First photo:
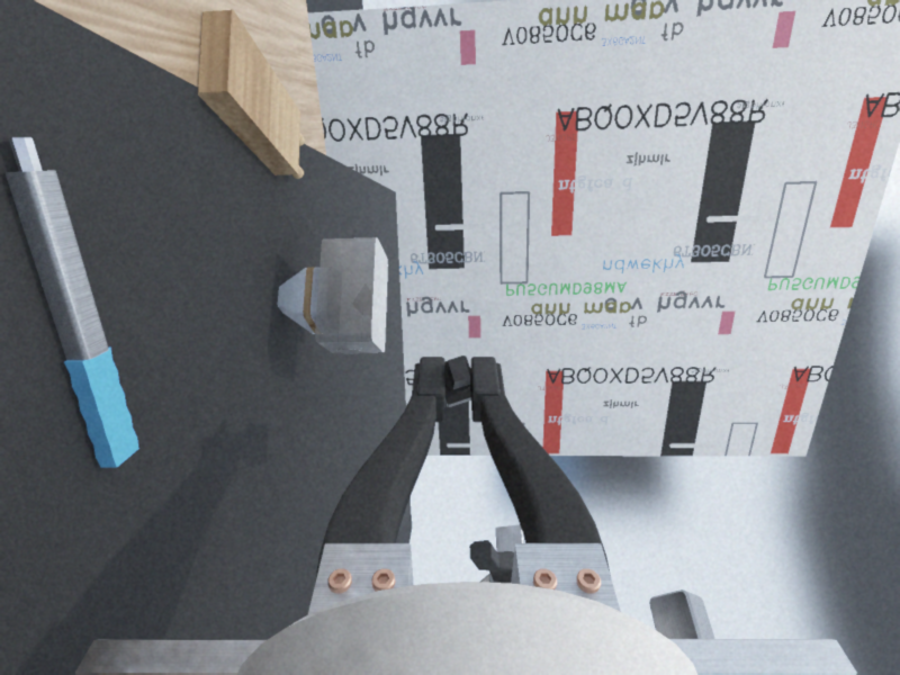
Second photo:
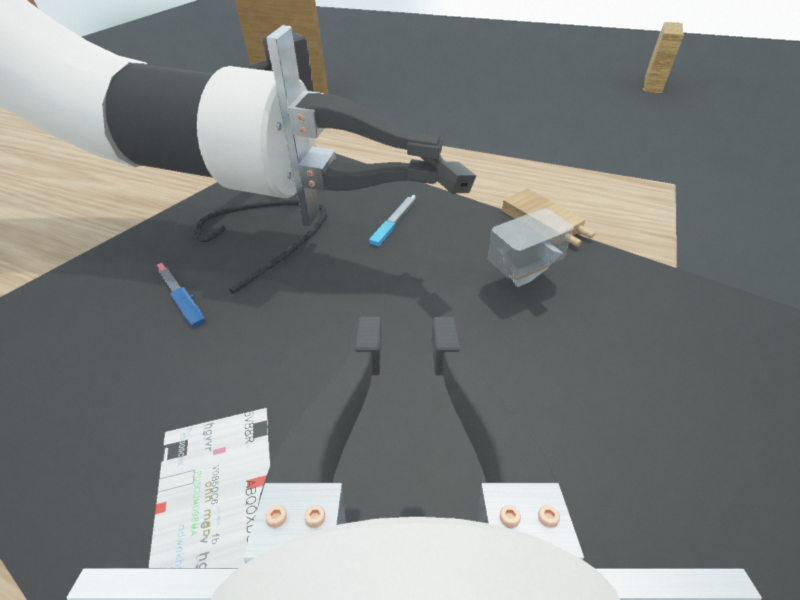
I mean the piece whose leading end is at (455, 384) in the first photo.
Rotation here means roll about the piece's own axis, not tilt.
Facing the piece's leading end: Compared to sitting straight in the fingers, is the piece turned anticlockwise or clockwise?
clockwise

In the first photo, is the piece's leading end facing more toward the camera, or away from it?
away

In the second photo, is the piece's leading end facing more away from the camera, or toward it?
toward
